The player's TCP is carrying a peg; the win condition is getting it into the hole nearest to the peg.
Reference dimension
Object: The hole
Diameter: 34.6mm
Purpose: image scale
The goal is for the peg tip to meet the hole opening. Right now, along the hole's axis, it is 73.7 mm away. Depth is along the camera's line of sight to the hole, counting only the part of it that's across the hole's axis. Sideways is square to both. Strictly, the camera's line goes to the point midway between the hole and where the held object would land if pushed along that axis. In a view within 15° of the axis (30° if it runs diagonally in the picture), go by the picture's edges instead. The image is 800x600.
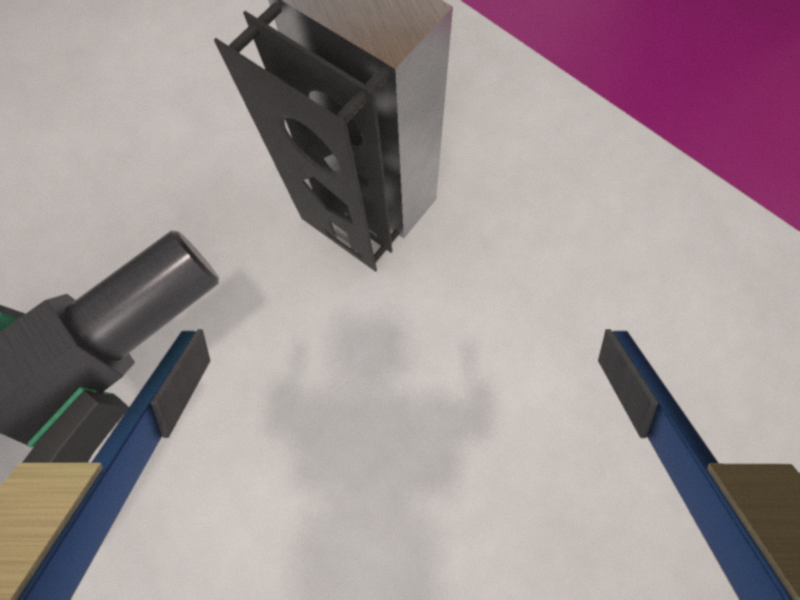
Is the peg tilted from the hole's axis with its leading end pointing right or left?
right
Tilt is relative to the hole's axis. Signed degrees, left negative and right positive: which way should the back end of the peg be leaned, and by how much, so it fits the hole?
+10°
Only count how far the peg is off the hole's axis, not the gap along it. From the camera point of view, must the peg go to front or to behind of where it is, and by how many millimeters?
To front, 5.3 mm
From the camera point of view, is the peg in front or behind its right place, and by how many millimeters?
Behind, 5.3 mm
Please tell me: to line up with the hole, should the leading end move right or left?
right
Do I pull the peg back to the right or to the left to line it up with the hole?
right
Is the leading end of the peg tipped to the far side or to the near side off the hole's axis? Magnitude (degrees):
6° to the near side
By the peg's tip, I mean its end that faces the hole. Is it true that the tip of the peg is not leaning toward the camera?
No
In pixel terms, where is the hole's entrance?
[310, 147]
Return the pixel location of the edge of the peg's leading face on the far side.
[201, 253]
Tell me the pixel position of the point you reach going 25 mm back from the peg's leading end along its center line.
[153, 289]
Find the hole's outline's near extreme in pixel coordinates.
[318, 138]
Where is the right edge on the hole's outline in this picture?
[335, 172]
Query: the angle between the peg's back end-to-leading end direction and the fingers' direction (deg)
12
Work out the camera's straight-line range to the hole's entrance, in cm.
25.5 cm
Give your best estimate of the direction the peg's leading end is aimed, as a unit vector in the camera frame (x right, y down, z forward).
[0.75, -0.63, 0.18]
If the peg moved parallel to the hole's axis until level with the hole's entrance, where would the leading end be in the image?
[302, 144]
